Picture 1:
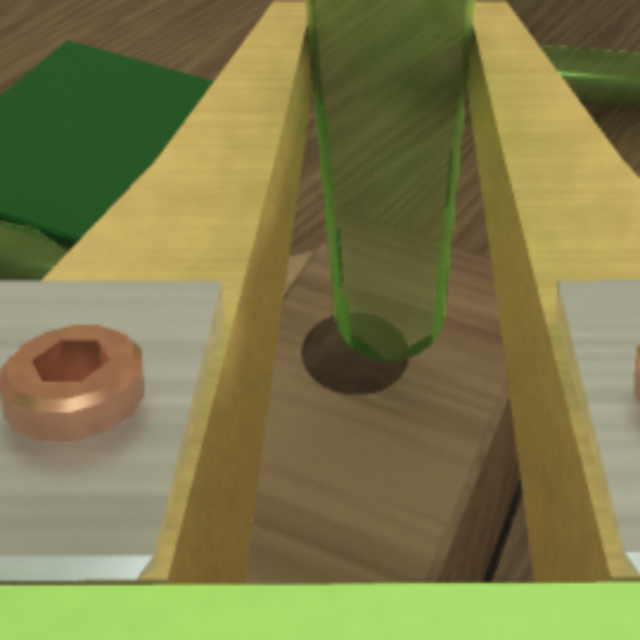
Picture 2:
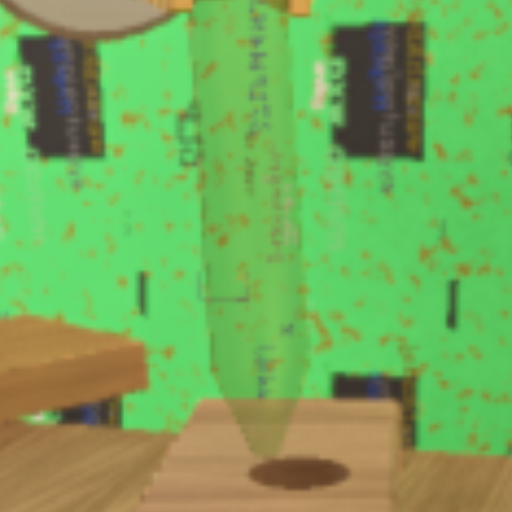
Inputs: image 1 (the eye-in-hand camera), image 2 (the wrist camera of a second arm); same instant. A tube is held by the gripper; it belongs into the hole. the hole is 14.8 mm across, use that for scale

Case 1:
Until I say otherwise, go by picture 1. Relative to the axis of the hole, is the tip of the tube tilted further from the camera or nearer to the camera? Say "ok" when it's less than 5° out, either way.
further
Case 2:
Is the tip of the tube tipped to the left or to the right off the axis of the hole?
right
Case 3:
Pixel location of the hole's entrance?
[355, 352]
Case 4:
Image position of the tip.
[389, 346]
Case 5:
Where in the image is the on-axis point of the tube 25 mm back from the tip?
[389, 264]
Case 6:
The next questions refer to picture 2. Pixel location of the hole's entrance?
[299, 472]
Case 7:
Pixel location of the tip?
[266, 456]
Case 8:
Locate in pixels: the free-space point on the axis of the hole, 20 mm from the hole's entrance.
[297, 333]
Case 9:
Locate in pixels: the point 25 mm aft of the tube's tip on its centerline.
[254, 280]
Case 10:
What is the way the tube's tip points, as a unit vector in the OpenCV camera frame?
[0.06, 1.00, 0.03]
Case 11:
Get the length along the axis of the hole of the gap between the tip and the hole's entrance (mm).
2.5 mm
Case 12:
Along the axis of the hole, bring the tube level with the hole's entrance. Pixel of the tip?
[266, 473]
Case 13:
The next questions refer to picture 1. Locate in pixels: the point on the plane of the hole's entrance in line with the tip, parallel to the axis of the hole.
[388, 359]
